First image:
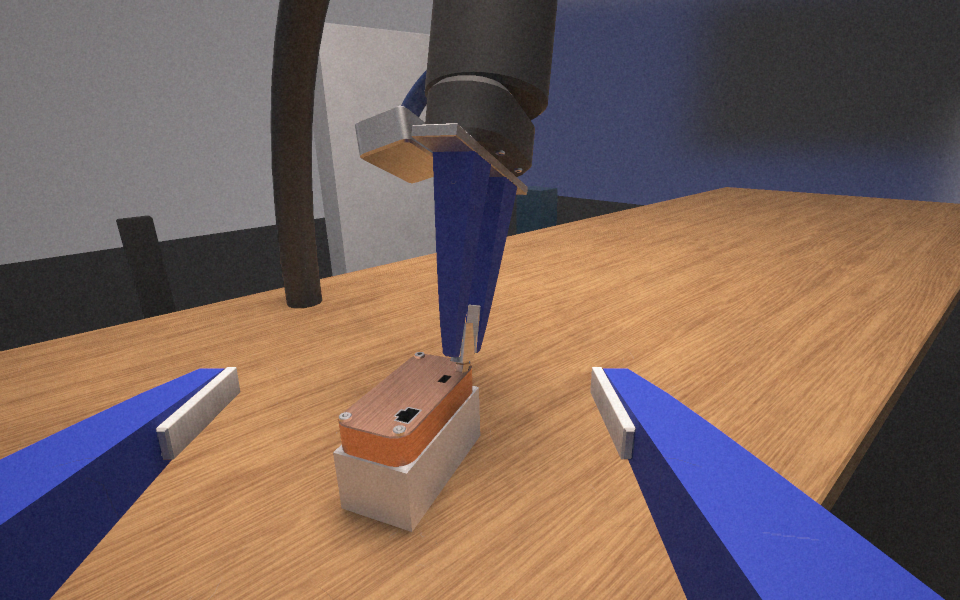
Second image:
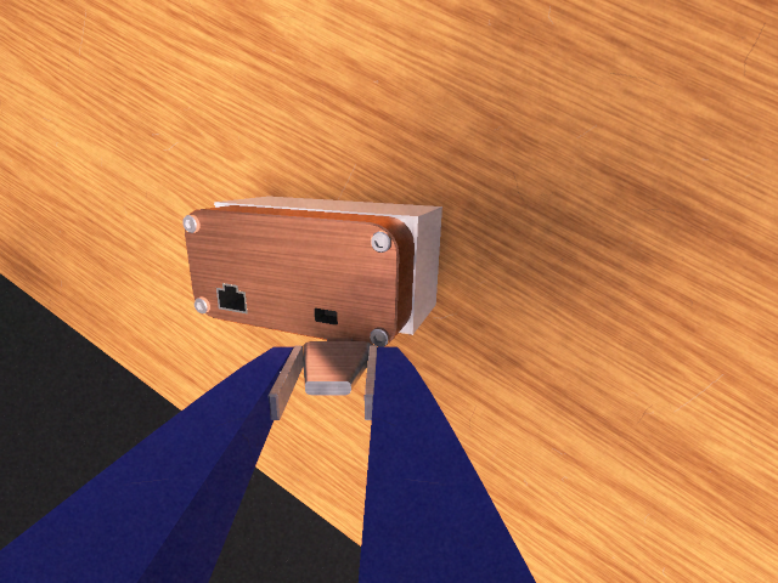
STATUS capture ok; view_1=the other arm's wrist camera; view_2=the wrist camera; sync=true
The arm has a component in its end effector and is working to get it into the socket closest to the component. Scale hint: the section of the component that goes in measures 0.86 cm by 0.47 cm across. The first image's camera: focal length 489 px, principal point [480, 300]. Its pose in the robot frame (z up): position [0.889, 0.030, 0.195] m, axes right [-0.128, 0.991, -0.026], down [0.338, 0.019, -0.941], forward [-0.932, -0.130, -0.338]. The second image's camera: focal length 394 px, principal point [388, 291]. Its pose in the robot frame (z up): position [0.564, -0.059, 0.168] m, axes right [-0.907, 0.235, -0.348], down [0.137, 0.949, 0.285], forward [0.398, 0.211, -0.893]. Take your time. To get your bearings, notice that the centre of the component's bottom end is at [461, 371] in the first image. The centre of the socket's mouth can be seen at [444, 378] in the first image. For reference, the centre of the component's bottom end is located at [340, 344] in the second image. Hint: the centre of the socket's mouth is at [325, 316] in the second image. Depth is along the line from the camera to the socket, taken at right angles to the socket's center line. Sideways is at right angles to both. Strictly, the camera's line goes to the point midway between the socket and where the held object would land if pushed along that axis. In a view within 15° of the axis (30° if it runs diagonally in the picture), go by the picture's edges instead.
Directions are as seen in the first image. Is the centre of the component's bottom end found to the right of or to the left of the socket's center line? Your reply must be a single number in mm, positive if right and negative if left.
10.3

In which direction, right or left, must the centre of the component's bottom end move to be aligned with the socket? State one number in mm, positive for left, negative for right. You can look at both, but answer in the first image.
10.3

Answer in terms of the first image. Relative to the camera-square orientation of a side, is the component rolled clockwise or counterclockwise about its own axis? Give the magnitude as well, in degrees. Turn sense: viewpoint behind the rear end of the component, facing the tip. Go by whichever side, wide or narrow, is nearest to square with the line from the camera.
Can't tell exactly from this view: probably between 33° clockwise and 1° clockwise. I'd look again from closer, or from another side.

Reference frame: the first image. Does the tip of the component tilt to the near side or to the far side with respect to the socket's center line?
near side

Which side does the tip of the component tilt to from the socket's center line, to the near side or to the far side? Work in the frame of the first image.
near side

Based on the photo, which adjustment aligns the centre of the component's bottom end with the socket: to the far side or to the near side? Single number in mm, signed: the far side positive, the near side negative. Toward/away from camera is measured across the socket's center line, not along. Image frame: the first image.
-2.5

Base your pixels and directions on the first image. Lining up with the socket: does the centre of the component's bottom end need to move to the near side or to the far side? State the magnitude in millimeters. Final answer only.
2.5 mm to the near side

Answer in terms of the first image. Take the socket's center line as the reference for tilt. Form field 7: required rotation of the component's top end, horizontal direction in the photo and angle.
Left, 8°

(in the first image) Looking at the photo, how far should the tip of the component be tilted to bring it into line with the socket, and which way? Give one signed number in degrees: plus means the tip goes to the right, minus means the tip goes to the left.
8°
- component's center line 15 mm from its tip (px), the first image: [464, 346]
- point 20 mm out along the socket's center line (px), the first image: [442, 347]
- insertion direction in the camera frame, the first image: [0.03, 0.94, 0.34]
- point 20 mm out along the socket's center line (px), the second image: [293, 339]
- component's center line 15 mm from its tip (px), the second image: [334, 364]
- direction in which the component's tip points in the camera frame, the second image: [0.00, -0.29, 0.96]
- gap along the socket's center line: 2.9 mm
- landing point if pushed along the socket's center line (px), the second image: [344, 340]
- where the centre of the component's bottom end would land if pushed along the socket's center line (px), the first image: [461, 375]

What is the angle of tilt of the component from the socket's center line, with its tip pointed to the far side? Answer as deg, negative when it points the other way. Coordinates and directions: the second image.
16
